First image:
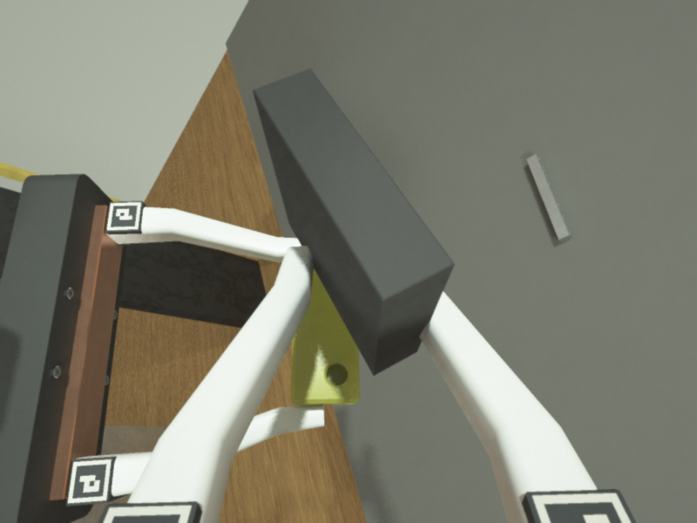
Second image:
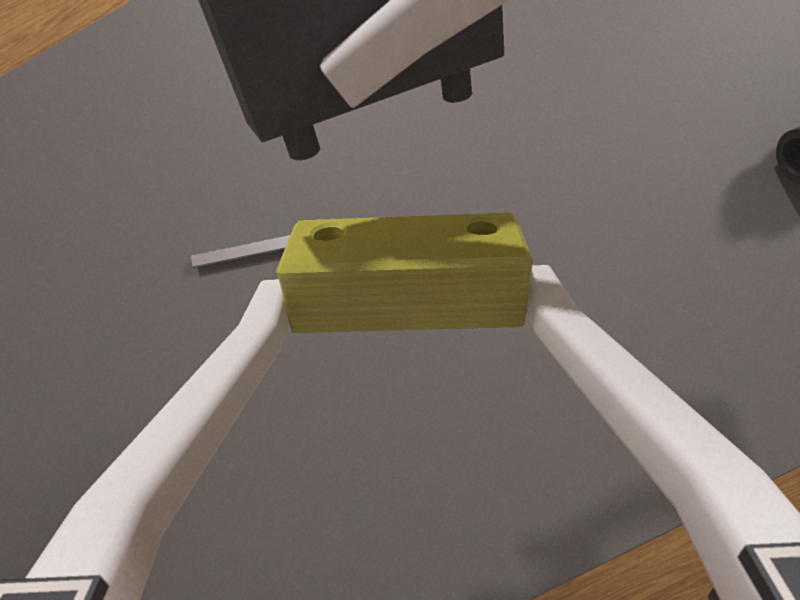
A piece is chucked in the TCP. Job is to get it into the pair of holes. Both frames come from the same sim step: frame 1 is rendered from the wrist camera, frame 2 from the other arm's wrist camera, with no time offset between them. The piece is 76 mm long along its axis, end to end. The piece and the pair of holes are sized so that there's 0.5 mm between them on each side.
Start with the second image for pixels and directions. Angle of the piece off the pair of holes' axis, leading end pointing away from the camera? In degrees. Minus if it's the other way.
4
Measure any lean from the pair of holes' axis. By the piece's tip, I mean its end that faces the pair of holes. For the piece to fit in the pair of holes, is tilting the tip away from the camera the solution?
No
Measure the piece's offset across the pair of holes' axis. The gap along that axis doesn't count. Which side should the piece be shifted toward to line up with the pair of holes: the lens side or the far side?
the lens side
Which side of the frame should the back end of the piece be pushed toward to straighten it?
Right
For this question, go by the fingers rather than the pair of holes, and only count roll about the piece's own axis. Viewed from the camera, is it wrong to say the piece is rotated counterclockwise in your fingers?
No
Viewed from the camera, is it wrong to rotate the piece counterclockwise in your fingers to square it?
Yes
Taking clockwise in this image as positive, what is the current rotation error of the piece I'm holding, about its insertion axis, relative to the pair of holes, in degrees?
-27°
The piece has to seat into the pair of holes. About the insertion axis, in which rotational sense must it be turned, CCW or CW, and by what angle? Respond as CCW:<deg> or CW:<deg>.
CW:27
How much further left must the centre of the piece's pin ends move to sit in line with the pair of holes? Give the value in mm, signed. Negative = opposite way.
-4.1
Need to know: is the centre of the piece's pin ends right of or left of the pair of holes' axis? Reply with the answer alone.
left
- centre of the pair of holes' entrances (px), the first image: (336, 320)
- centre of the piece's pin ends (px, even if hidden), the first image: (348, 293)
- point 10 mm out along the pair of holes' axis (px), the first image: (336, 315)
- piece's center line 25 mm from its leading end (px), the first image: (346, 263)
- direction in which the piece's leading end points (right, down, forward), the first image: [0.03, 0.46, 0.89]
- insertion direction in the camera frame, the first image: [-0.05, 0.34, 0.94]
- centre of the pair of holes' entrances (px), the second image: (404, 228)
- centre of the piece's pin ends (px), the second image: (384, 124)
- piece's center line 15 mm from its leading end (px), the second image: (372, 68)
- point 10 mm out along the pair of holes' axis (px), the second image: (403, 198)
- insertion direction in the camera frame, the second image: [0.05, 0.80, 0.60]
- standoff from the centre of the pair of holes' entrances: 30.4 mm
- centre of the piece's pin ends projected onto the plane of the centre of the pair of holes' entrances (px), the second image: (391, 222)
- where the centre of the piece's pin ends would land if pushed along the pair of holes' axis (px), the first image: (345, 311)
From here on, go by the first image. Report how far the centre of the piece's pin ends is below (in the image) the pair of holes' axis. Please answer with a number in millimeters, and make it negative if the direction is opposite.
-4.4
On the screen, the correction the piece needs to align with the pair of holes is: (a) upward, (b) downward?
(b) downward
